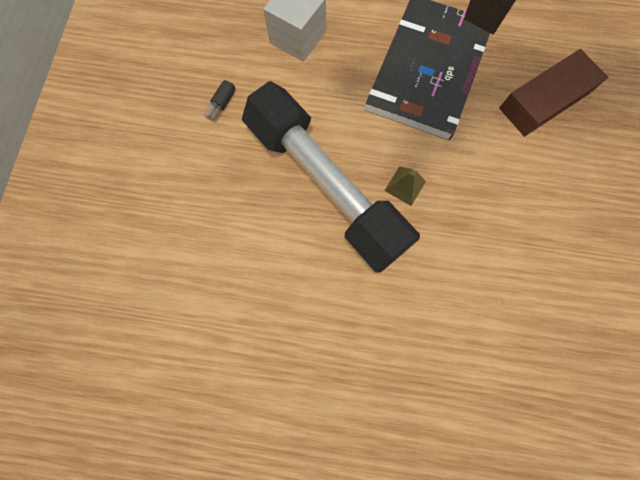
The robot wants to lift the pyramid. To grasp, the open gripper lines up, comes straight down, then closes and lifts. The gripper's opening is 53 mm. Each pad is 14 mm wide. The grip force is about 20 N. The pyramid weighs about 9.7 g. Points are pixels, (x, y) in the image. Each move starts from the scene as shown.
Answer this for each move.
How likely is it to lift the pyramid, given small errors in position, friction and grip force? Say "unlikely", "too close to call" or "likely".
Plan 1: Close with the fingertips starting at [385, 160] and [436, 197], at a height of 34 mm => unlikely
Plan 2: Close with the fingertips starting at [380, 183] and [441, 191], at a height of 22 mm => too close to call
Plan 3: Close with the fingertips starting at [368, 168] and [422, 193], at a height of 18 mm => likely
